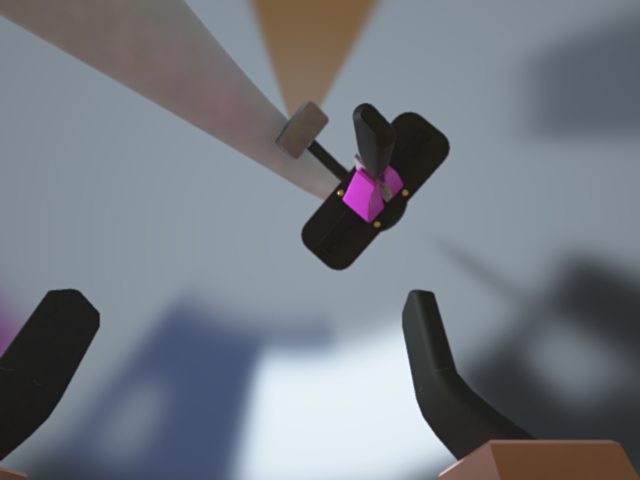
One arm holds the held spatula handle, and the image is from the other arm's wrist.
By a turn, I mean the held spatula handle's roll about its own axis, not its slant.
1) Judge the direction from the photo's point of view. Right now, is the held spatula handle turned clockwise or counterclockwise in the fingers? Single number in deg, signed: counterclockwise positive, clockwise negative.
-7

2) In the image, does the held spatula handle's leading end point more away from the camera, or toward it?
toward
